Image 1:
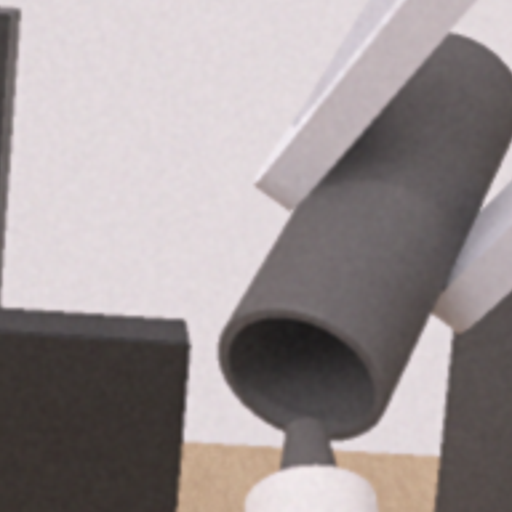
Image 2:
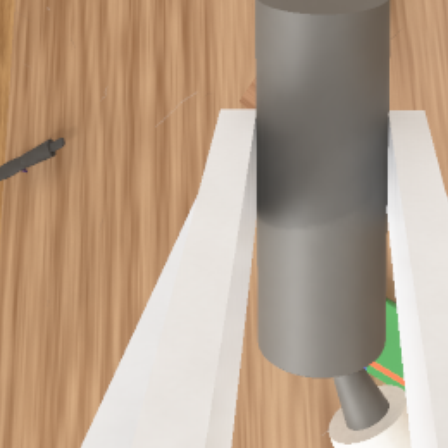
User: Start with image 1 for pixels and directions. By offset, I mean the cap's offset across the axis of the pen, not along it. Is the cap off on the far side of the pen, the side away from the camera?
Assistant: No
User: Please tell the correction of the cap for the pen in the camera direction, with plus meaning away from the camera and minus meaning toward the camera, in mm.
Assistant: +1.6 mm
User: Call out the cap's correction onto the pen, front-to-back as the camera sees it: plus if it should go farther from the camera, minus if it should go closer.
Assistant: +1.6 mm
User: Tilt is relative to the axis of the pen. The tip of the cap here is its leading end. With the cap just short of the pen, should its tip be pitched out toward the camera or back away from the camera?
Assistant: Back away from the camera
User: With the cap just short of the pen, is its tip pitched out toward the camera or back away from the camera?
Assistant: Out toward the camera
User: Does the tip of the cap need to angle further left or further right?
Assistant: Further right
